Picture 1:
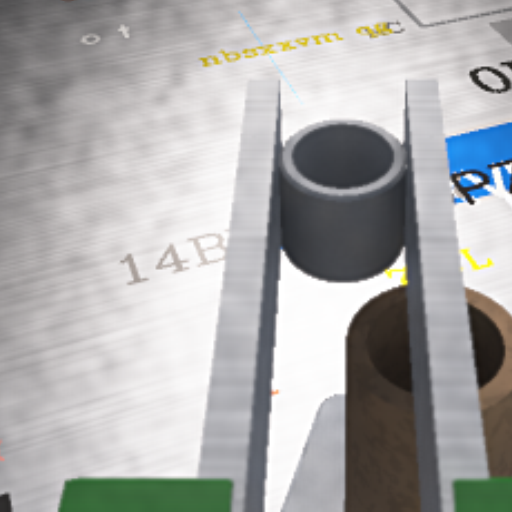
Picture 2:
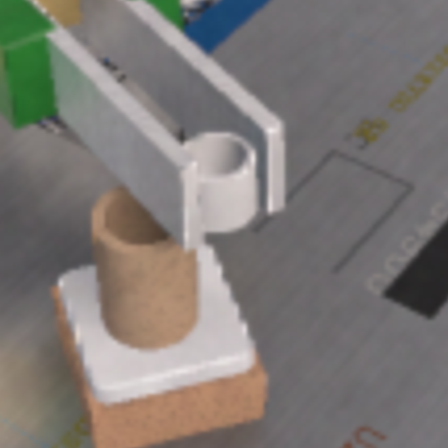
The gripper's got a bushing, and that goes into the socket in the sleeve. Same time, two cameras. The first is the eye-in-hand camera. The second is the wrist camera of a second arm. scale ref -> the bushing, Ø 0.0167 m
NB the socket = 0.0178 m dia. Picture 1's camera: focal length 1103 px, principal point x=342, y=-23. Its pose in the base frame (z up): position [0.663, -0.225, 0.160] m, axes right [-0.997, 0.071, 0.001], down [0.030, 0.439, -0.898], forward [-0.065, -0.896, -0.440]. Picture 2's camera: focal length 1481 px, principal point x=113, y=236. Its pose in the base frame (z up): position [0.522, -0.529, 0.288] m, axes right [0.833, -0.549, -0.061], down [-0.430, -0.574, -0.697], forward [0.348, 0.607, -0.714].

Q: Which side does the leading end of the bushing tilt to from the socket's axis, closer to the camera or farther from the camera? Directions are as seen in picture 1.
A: Farther

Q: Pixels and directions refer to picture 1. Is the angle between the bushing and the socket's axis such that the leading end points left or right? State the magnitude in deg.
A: 0 deg

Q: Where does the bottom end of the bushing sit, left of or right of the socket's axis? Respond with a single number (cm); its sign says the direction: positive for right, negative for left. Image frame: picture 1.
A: -1.3

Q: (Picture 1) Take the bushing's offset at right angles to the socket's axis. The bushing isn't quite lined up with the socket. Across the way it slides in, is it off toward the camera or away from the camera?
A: away

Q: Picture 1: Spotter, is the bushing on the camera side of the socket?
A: No

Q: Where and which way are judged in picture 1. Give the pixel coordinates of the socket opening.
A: x=435, y=343

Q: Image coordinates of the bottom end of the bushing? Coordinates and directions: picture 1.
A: x=342, y=238

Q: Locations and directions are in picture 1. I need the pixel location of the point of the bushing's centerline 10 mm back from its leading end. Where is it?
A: x=342, y=181

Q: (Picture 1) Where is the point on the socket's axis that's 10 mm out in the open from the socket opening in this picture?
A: x=438, y=283

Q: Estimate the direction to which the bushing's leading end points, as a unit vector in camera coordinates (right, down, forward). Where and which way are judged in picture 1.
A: [0.00, 0.87, 0.50]

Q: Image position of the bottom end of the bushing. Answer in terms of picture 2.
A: x=218, y=206

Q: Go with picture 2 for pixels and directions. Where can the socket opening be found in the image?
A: x=143, y=216

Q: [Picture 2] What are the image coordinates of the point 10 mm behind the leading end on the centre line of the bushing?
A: x=216, y=171

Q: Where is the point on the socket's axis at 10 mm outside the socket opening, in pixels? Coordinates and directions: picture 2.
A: x=141, y=184

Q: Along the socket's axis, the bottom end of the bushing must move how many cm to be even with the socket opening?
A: 0.7 cm

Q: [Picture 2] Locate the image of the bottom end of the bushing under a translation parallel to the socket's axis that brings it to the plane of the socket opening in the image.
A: x=219, y=229

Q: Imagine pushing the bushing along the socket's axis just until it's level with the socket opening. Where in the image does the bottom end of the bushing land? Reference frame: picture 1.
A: x=342, y=278
